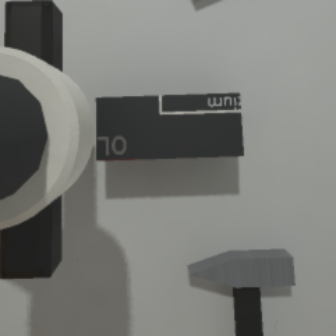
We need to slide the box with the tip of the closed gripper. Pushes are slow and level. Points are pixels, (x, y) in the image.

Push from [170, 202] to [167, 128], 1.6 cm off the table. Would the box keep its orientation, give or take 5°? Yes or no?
Yes
